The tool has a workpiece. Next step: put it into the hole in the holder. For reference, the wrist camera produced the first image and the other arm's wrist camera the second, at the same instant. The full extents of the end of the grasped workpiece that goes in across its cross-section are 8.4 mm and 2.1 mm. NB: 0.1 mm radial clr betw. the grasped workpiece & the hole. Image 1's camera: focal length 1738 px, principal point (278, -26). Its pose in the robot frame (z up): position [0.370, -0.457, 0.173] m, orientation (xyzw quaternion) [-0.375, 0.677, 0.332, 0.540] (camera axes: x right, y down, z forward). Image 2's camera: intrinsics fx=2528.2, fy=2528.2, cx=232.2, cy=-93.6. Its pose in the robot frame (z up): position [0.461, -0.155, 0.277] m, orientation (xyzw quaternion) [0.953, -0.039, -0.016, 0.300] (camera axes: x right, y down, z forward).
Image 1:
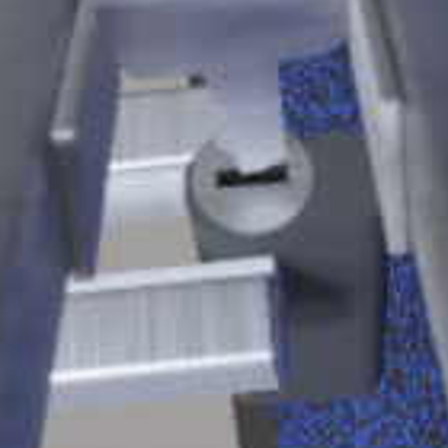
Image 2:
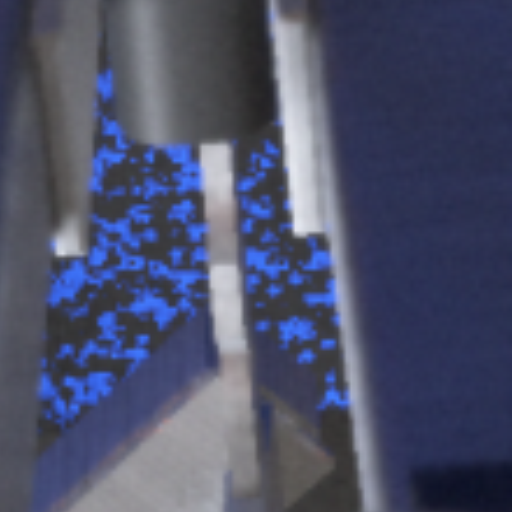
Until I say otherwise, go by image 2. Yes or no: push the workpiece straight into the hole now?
No. Roll the workpiece 4 degrees clockwise, as seen from its back end. Then guide it straight in.
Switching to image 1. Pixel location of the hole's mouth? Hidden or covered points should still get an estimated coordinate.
(252, 176)
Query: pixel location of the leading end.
(250, 163)
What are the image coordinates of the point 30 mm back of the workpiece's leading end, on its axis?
(234, 49)
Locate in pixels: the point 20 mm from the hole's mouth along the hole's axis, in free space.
(242, 107)
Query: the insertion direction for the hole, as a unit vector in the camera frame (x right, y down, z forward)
[0.04, 0.48, 0.88]
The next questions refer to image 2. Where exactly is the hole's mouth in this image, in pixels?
(209, 87)
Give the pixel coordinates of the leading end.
(214, 135)
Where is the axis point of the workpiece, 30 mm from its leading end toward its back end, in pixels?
(248, 477)
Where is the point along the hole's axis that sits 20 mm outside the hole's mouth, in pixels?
(232, 324)
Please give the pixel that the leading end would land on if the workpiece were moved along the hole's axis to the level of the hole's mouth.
(210, 87)
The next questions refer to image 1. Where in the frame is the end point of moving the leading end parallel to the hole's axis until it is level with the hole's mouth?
(252, 176)
